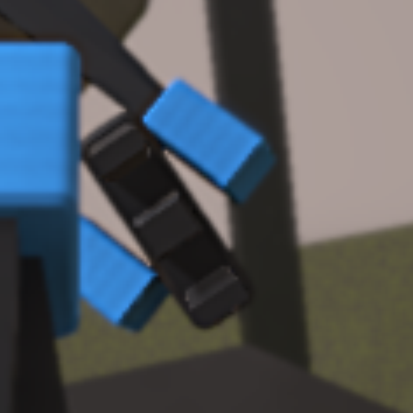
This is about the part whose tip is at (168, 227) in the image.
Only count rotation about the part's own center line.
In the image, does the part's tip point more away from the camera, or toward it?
Toward
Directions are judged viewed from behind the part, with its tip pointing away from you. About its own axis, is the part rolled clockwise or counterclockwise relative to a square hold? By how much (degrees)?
Counterclockwise, 17.8°
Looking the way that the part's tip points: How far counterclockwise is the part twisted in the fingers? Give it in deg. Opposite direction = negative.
17.8
